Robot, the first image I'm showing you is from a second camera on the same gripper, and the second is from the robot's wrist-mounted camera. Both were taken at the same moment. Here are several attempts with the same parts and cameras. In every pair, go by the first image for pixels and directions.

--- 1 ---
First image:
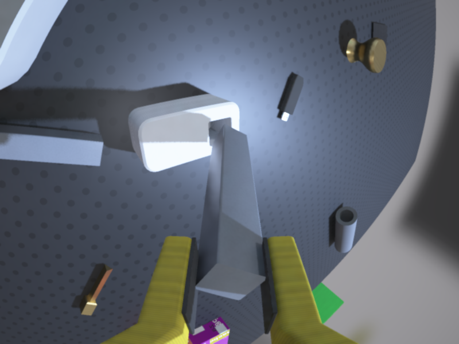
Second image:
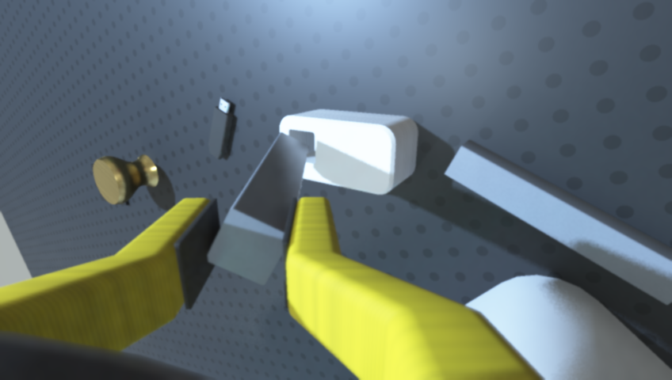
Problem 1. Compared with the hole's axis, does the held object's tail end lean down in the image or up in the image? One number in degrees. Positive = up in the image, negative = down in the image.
-21

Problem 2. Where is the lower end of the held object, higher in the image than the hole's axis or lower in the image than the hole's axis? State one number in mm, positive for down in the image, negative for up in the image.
1.5

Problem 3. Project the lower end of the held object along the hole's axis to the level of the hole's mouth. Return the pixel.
[217, 132]

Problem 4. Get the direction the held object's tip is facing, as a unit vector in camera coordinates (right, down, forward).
[0.00, -0.54, 0.84]

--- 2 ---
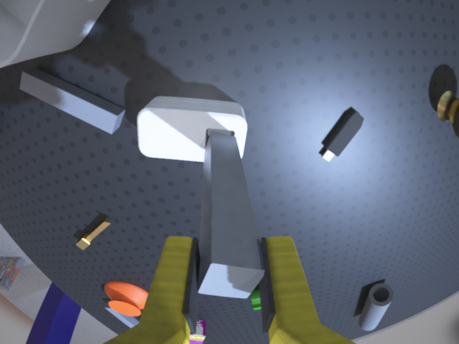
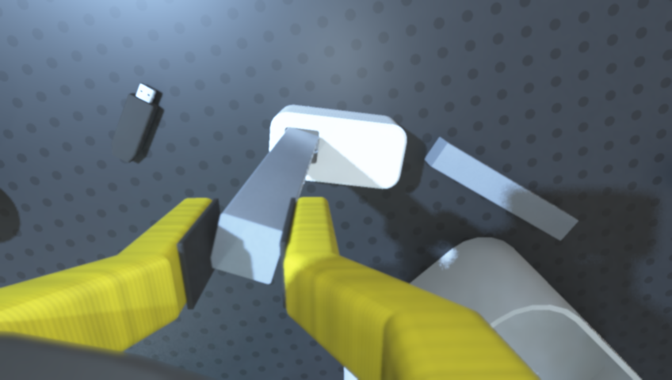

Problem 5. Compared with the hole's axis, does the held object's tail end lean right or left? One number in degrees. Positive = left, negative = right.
-3

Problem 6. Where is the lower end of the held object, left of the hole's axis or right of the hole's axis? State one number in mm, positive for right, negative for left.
0.5

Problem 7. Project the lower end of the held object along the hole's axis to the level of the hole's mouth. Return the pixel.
[220, 143]

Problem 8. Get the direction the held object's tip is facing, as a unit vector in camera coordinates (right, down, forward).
[-0.06, -0.50, 0.86]

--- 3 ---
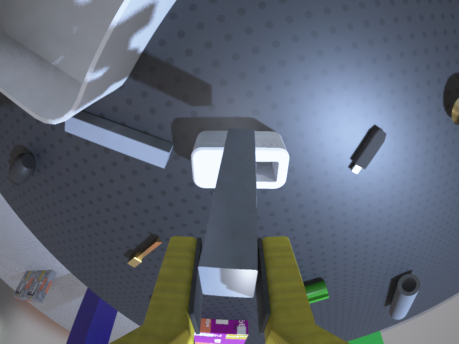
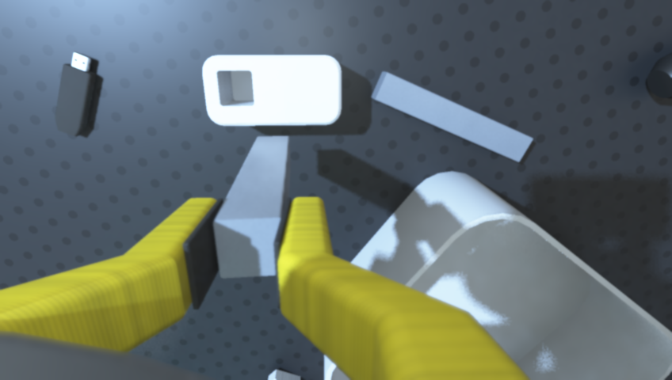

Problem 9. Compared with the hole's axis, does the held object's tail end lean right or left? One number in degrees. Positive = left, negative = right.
3

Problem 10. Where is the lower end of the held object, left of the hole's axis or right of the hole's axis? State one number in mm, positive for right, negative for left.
-11.5

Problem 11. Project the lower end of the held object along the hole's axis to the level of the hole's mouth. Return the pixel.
[240, 133]

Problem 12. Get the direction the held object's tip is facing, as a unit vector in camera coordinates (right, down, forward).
[0.08, -0.53, 0.84]

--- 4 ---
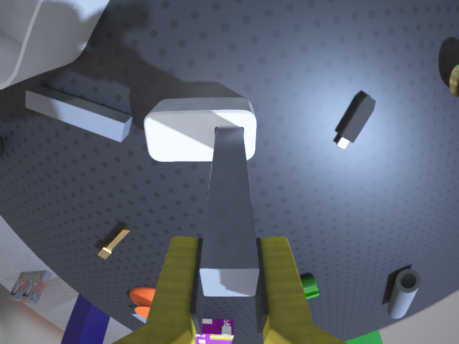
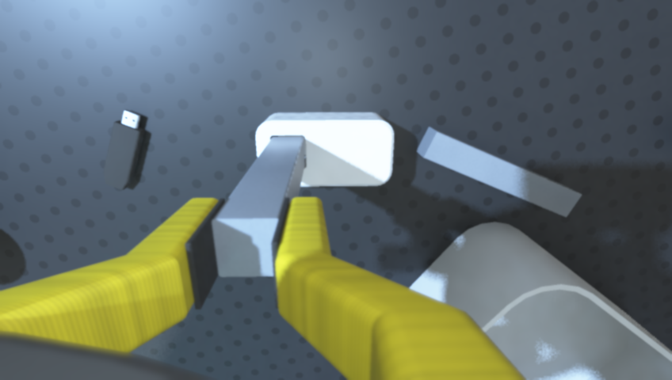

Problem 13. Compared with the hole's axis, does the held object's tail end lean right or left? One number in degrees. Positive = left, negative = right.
0

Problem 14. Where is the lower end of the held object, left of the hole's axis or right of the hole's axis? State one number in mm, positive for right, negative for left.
0.0

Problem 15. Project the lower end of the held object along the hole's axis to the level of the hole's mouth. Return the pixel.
[229, 140]

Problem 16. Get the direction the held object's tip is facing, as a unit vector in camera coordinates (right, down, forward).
[0.00, -0.54, 0.84]

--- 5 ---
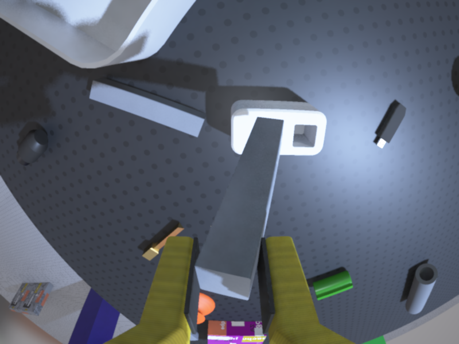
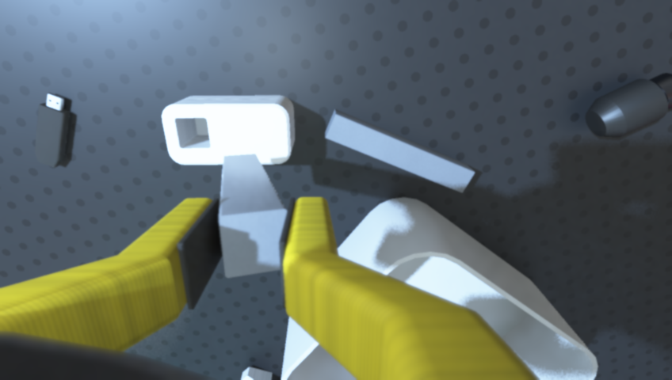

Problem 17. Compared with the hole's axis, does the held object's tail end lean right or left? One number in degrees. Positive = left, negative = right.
15

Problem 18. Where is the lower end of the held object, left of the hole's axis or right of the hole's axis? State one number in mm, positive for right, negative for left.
-27.2

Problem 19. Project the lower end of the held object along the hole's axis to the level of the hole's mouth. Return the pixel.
[263, 118]

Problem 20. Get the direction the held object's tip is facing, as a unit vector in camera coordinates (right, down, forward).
[0.26, -0.60, 0.76]
